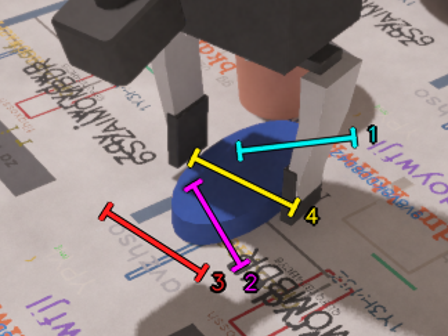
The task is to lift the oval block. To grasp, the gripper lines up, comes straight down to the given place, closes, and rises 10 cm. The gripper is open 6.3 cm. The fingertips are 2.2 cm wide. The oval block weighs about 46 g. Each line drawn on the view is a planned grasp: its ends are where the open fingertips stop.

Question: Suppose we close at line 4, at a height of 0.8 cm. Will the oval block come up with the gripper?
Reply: Yes
